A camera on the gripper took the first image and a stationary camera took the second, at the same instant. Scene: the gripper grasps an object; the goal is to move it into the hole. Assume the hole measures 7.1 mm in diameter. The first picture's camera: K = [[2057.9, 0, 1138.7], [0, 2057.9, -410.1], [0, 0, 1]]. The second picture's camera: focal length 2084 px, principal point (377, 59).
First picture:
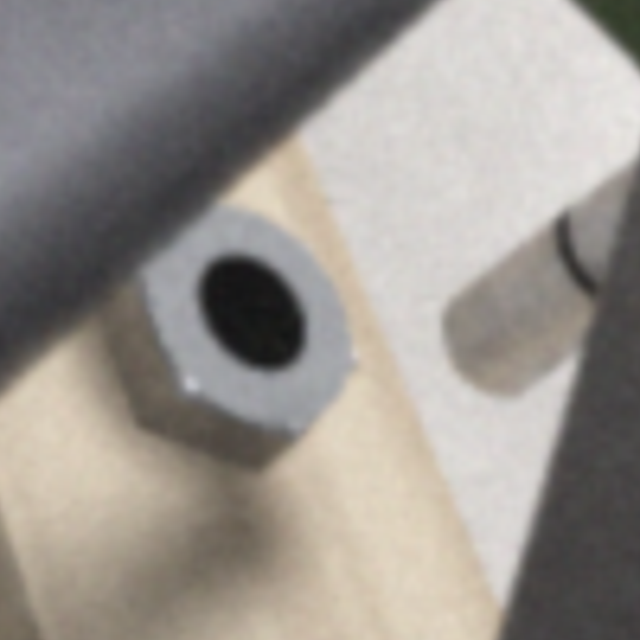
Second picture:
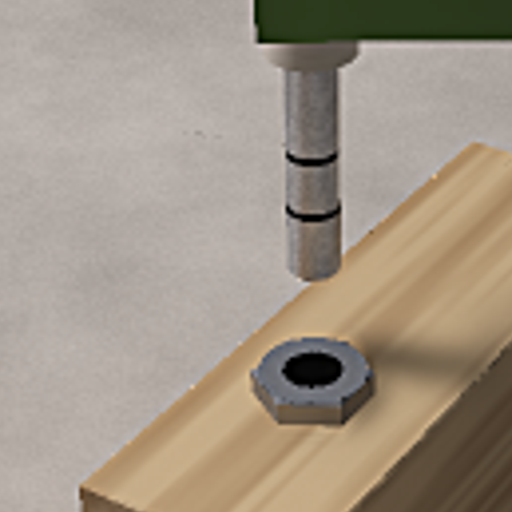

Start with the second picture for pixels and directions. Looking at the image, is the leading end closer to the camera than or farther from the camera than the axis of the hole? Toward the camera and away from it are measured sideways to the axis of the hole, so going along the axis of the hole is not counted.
farther
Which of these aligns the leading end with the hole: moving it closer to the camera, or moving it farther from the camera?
closer
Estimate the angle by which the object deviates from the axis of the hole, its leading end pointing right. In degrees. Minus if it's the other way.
-1
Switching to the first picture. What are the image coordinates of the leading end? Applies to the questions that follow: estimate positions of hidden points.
(475, 354)
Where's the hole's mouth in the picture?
(252, 312)
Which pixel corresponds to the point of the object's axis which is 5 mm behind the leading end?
(544, 301)
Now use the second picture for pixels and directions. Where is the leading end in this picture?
(314, 272)
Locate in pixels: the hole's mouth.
(312, 370)
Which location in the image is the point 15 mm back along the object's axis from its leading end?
(312, 164)
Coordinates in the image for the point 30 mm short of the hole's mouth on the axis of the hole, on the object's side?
(306, 149)
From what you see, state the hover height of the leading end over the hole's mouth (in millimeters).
8
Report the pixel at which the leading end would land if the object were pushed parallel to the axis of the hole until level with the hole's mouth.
(315, 325)
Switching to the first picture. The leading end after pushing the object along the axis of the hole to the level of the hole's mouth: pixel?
(371, 434)
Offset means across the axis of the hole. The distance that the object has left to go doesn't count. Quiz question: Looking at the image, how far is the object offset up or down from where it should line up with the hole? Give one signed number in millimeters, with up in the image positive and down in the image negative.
-9 mm
